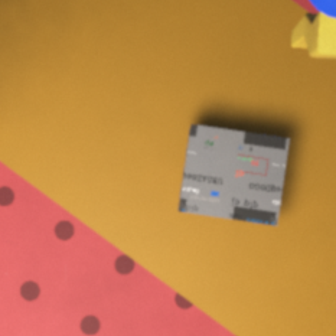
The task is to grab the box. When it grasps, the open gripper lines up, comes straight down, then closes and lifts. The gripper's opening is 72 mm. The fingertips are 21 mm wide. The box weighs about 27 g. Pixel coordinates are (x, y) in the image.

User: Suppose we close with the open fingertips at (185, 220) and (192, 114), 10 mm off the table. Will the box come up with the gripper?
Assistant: Yes.
